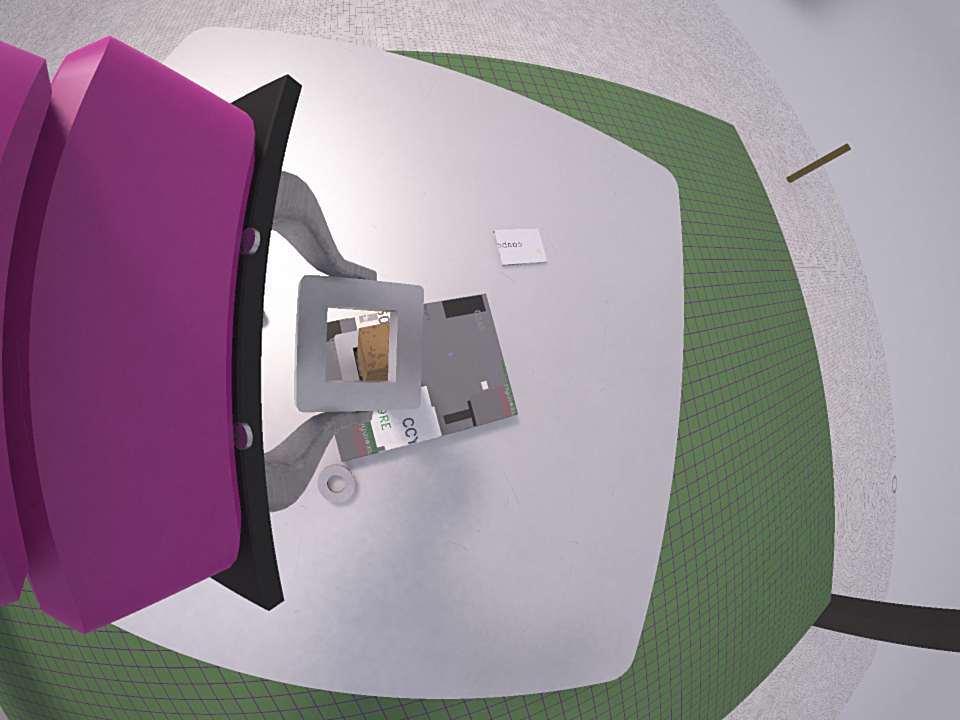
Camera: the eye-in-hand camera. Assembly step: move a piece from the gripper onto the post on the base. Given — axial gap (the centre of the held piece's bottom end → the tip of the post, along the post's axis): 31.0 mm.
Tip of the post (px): (384, 344)
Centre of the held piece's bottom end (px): (356, 345)
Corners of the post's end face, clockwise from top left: (358, 328), (401, 319), (410, 361), (367, 371)
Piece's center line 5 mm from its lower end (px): (360, 345)
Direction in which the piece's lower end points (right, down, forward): [-0.57, -0.02, 0.82]
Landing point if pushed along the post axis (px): (355, 362)
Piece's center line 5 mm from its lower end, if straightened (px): (356, 341)

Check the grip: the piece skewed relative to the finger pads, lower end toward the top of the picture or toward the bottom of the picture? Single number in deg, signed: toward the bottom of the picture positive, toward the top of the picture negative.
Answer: 0.0

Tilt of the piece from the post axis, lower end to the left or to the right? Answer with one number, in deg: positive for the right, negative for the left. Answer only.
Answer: -15.1

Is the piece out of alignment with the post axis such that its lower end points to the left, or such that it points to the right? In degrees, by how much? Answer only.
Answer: 15.1° left

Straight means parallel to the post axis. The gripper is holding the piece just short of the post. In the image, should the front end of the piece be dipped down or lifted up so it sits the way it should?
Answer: down

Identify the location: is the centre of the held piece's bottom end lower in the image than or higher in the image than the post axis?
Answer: Lower

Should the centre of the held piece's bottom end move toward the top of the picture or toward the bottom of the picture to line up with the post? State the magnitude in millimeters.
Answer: 7.3 mm up

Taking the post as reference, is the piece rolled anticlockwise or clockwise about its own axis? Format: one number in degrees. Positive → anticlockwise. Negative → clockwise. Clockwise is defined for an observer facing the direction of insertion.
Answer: -12.1

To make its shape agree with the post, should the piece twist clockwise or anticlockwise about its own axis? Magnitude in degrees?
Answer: 12.1° anticlockwise

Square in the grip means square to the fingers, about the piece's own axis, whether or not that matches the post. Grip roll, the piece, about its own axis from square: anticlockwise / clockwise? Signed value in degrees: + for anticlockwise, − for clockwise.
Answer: 0.0
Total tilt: 18.3°
